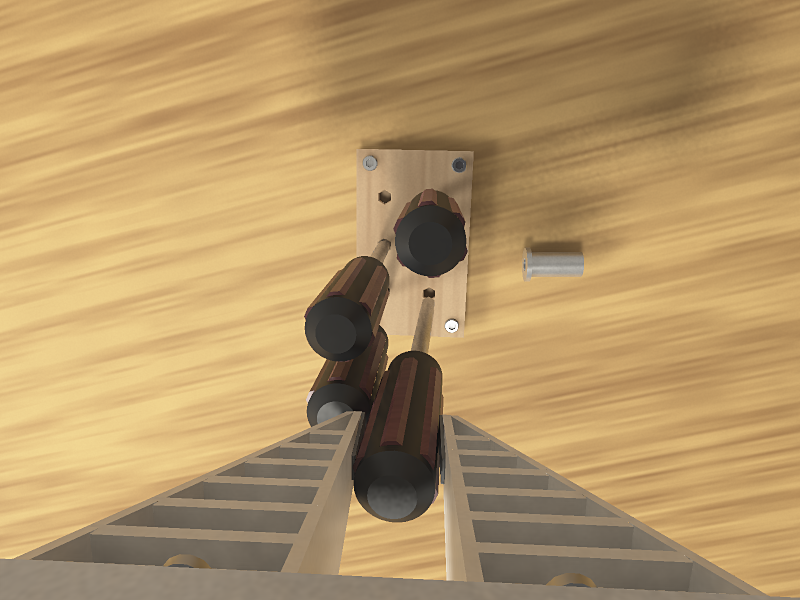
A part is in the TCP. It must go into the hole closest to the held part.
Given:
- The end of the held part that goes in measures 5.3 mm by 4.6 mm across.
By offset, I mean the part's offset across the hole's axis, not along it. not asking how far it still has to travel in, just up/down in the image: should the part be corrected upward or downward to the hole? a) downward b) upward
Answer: a

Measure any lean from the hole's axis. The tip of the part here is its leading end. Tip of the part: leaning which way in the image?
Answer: Right
